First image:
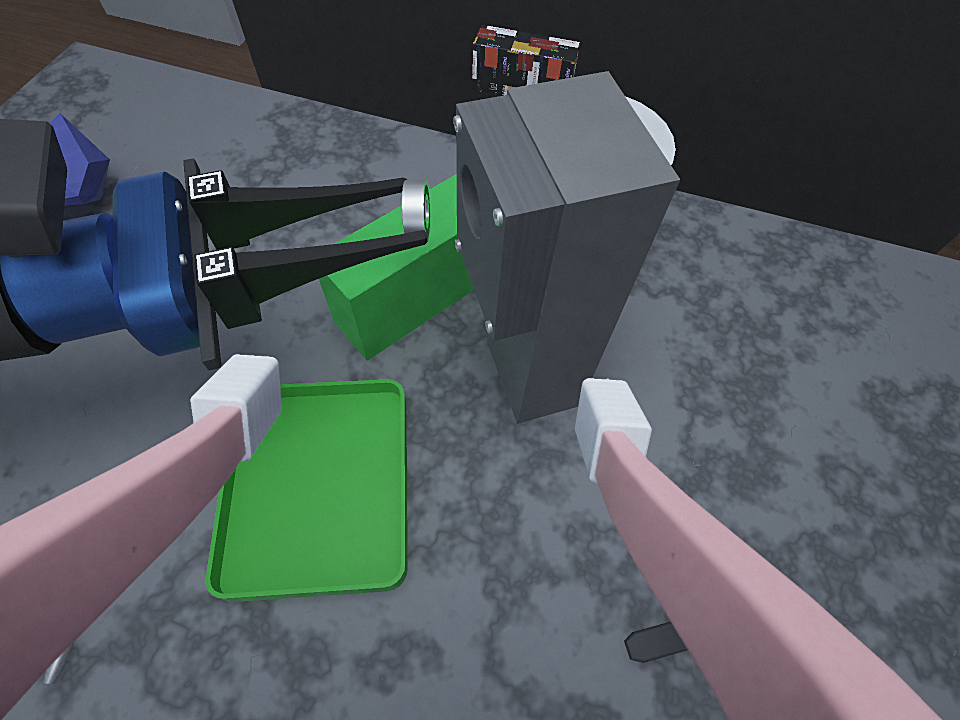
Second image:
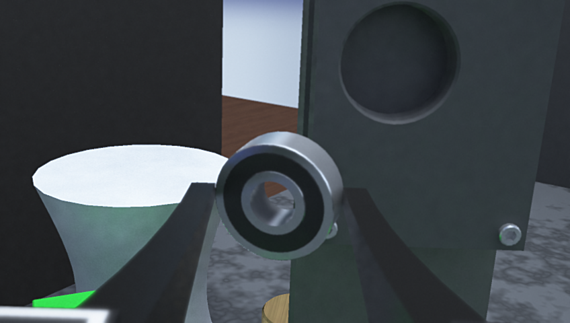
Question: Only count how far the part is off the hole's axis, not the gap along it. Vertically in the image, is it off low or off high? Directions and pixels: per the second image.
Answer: Low
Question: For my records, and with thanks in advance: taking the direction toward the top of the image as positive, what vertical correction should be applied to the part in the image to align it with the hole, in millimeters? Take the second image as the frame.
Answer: +31 mm
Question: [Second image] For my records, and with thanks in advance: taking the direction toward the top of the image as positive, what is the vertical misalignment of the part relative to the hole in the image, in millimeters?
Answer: -31 mm
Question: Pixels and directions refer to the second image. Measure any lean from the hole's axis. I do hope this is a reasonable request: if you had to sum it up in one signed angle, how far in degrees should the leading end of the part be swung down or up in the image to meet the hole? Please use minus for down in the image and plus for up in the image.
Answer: -2.4°
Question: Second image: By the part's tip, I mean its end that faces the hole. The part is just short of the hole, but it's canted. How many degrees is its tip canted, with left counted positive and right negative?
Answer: -18.7°
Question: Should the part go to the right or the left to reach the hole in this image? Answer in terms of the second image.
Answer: The right
